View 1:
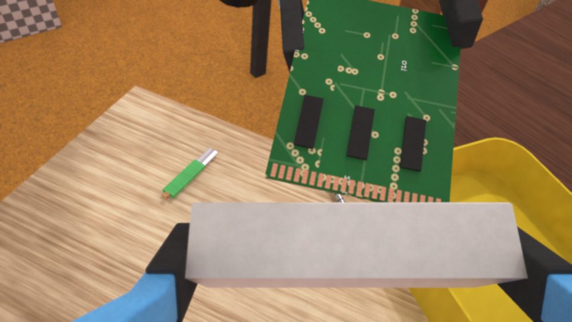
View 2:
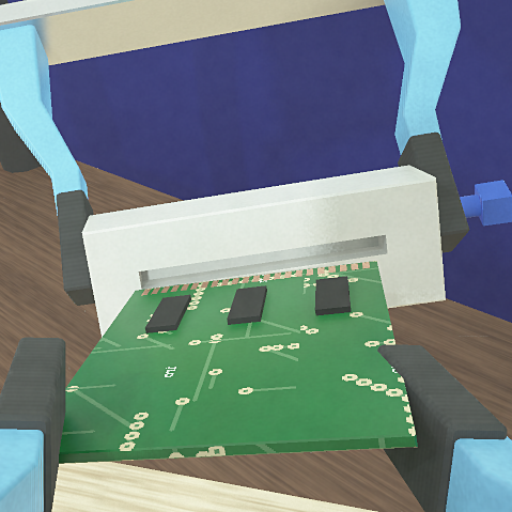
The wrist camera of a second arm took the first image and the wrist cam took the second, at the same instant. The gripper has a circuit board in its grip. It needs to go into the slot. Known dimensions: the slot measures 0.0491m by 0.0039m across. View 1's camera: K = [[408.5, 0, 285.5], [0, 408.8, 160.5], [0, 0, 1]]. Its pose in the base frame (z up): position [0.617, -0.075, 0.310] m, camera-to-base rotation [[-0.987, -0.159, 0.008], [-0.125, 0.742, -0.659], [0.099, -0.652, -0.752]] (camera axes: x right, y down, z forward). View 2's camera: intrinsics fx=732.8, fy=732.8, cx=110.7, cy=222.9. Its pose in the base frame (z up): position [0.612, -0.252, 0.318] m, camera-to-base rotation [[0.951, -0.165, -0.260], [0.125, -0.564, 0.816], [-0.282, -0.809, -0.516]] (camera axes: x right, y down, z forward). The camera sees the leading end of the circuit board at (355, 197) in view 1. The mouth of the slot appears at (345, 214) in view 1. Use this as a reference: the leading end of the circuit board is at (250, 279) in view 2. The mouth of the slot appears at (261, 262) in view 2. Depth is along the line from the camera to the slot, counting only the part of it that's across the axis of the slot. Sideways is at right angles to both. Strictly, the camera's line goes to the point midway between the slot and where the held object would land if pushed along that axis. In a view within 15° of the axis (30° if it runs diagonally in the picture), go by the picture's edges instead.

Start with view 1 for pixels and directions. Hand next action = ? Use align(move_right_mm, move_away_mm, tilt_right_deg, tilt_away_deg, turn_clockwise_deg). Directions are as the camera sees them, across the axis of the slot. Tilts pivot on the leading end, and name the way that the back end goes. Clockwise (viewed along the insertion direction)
align(-2.6, -2.0, -12, -2, 3)

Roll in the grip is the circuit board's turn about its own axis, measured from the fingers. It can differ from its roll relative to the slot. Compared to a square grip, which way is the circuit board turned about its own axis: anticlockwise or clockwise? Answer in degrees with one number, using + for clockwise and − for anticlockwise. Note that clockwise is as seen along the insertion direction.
-14

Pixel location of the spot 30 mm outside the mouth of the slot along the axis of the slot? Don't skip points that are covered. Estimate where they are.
(339, 106)

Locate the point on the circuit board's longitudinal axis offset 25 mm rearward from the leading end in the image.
(368, 110)

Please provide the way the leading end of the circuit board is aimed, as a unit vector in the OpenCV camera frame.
[-0.21, 0.91, -0.35]

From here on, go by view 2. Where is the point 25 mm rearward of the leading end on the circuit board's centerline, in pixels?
(236, 329)

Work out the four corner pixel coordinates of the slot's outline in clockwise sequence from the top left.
(138, 271), (385, 234), (387, 253), (141, 289)

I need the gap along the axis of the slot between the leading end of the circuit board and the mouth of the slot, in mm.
5.0 mm

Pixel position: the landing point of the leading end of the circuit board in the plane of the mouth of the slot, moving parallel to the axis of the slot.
(247, 272)

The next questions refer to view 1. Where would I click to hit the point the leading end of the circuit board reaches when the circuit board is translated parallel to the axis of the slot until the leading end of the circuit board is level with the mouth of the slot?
(356, 216)
